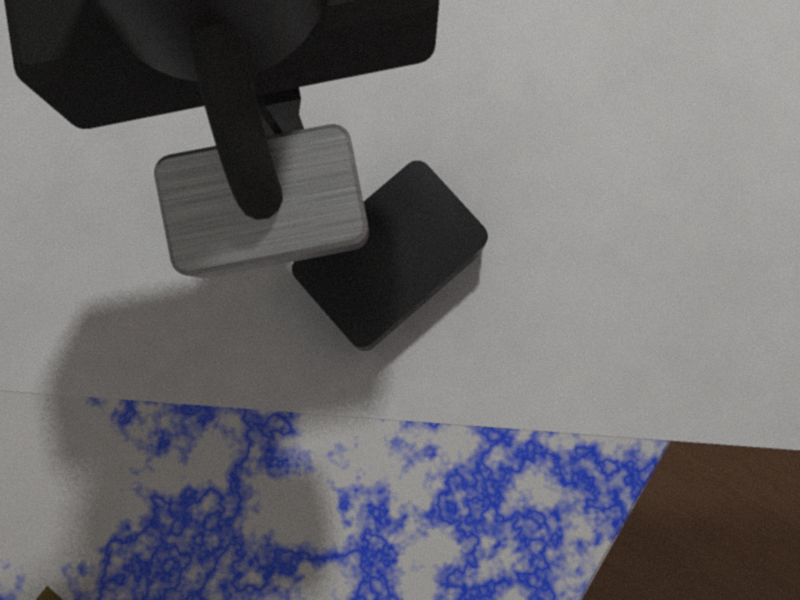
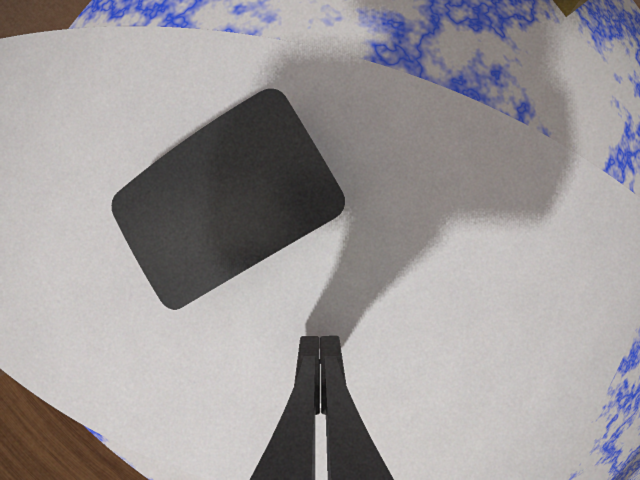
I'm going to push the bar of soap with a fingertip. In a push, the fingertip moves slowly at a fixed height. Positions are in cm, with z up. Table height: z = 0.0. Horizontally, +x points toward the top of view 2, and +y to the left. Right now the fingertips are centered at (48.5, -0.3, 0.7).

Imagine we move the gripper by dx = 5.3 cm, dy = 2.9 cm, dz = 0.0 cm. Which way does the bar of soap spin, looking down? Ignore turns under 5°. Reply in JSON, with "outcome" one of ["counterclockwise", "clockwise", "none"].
{"outcome": "none"}

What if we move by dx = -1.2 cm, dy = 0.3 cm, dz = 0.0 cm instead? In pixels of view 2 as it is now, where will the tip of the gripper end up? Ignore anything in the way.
(313, 371)

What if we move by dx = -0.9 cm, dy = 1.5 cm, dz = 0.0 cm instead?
(286, 365)

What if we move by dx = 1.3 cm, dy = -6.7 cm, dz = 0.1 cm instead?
(462, 317)

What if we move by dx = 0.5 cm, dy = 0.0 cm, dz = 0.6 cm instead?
(319, 345)
